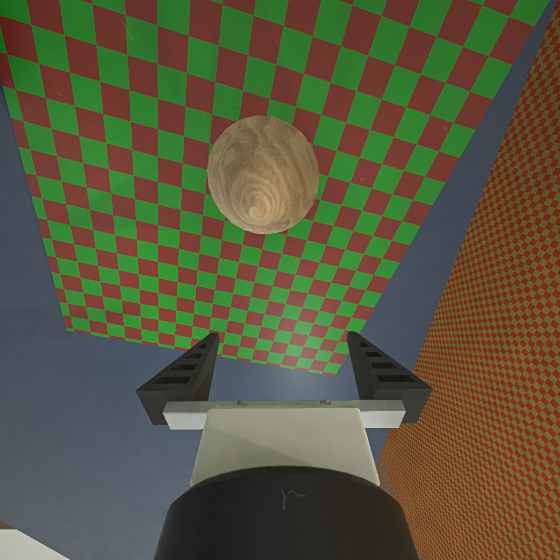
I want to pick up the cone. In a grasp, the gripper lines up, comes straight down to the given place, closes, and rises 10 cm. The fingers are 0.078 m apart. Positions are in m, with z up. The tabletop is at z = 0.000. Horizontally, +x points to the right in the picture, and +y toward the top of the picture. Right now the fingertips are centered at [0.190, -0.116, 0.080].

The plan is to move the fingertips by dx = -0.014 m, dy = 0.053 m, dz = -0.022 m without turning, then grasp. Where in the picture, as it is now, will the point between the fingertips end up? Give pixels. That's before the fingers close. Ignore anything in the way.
[258, 239]

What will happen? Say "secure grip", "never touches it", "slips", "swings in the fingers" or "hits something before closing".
never touches it

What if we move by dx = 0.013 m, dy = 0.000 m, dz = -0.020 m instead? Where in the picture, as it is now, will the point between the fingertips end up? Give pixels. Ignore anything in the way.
[301, 315]

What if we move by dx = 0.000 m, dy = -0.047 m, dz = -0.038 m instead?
[282, 343]

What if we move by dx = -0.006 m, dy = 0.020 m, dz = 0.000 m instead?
[273, 309]

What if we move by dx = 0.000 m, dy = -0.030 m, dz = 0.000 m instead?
[282, 368]

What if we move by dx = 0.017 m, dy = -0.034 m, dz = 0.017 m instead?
[310, 395]

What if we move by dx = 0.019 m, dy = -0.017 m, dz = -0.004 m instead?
[311, 349]

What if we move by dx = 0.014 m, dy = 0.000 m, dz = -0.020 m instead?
[303, 314]

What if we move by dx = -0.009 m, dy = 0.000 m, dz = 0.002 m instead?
[267, 338]
